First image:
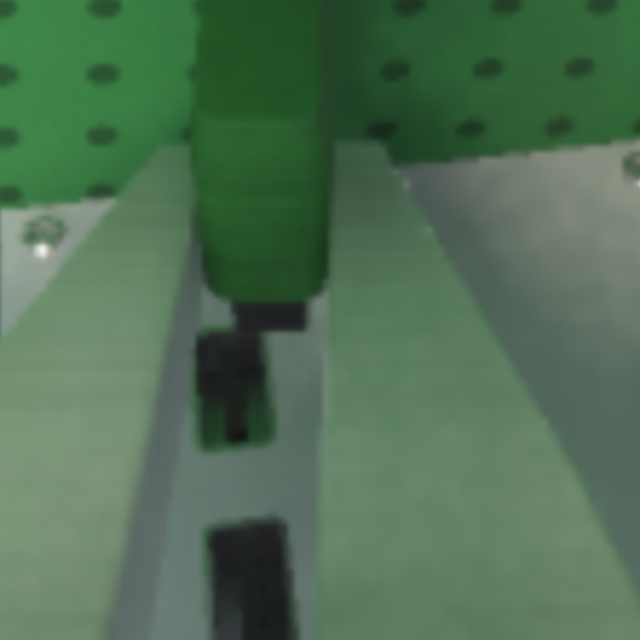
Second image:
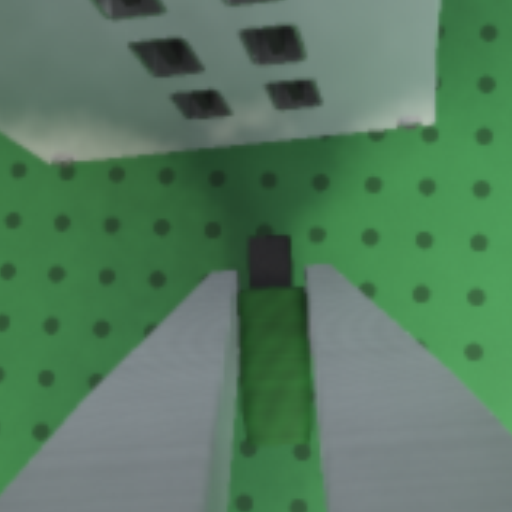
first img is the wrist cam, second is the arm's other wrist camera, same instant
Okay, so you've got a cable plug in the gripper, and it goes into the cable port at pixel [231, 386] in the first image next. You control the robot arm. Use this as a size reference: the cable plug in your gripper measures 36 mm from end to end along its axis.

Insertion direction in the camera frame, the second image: [-0.07, -0.99, 0.14]
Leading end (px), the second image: [270, 242]
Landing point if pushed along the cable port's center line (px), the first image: [285, 407]
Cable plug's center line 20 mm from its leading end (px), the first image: [265, 152]
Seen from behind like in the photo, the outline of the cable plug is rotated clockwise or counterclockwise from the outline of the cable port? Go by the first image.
clockwise
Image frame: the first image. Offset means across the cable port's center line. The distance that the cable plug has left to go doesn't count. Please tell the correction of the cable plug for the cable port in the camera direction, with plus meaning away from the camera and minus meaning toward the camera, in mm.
+4 mm
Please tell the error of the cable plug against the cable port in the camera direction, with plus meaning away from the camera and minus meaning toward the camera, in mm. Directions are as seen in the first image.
-4 mm
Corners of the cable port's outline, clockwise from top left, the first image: [193, 334], [259, 327], [271, 439], [201, 448]
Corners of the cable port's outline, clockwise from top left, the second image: [267, 84], [310, 79], [319, 104], [279, 109]
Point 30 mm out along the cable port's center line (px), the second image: [305, 251]
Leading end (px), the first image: [273, 271]
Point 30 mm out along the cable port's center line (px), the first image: [211, 239]
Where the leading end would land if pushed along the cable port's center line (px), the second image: [260, 92]
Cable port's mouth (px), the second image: [294, 94]
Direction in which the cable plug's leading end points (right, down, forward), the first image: [-0.01, 0.64, 0.77]
